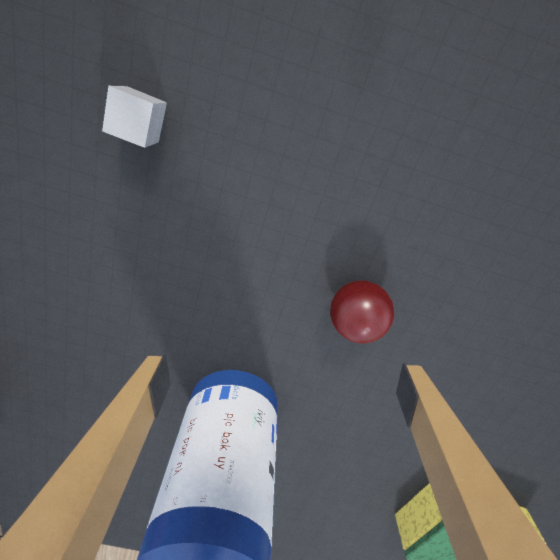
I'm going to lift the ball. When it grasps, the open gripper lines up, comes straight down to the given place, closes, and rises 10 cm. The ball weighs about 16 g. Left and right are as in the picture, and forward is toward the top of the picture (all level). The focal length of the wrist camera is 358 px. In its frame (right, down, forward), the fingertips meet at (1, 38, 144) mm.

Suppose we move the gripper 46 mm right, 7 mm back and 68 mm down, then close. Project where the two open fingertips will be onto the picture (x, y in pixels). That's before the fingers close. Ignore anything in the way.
(284, 300) and (446, 305)

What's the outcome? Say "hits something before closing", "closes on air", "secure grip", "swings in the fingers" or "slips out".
secure grip

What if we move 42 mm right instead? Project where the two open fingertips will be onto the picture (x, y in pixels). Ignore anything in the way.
(272, 371) and (506, 380)

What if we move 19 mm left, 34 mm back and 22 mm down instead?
(153, 391) and (338, 398)

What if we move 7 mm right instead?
(185, 369) and (417, 378)

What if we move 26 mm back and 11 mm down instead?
(183, 397) and (384, 405)
